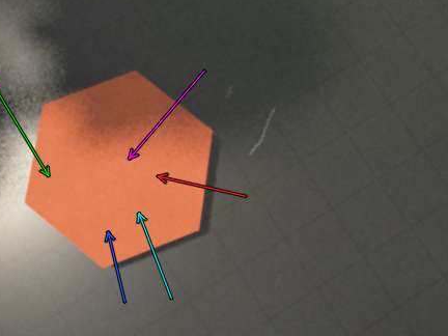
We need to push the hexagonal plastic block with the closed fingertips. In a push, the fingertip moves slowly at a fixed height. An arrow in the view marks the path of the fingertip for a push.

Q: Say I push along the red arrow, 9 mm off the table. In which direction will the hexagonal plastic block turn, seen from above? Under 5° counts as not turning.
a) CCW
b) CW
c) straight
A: c
